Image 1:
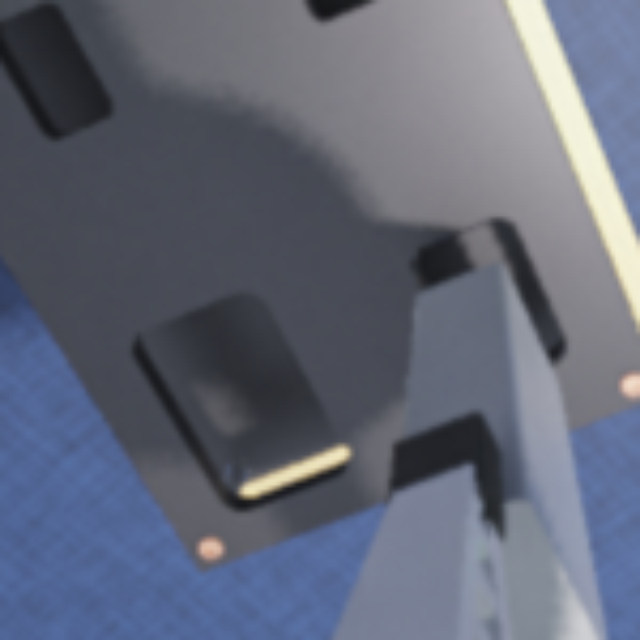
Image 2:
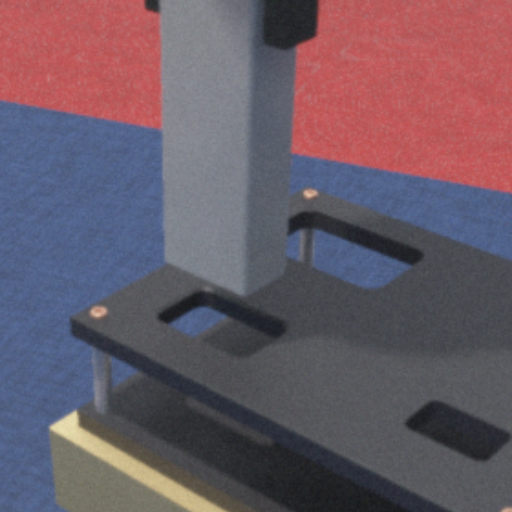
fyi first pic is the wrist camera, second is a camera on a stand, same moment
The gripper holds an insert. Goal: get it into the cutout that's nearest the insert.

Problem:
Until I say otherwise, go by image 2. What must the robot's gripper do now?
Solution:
It's lined up and straight, so push it straight in.
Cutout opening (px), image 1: [490, 307]
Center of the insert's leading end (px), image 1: [488, 345]
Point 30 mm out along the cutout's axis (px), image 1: [496, 380]
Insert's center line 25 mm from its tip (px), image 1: [493, 415]
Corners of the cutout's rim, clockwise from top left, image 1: [408, 256], [507, 215], [569, 355], [474, 393]
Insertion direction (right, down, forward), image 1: [-0.03, -0.34, 0.94]
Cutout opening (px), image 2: [221, 320]
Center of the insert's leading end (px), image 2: [224, 265]
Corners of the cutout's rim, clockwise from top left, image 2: [151, 315], [201, 285], [292, 326], [242, 358]
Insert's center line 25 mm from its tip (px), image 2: [226, 173]
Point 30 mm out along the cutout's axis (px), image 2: [222, 216]
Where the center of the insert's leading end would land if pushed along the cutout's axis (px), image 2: [223, 319]
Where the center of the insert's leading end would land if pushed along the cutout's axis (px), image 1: [486, 308]
